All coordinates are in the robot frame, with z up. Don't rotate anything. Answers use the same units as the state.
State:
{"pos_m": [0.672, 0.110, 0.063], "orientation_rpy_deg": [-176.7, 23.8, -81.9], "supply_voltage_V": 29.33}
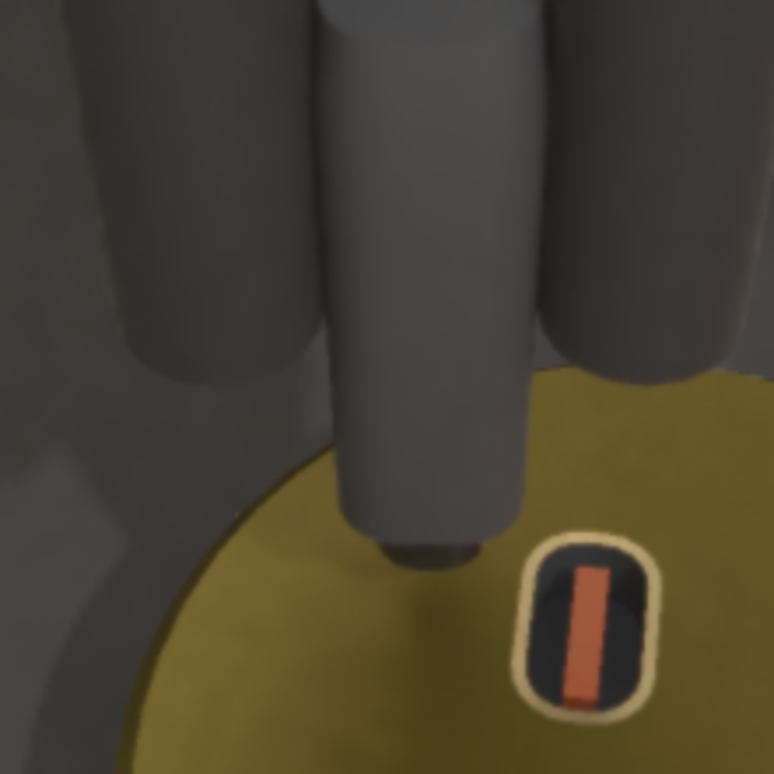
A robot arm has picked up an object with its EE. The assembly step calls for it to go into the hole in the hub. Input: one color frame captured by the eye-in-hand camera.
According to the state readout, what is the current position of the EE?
[0.672, 0.110, 0.063]
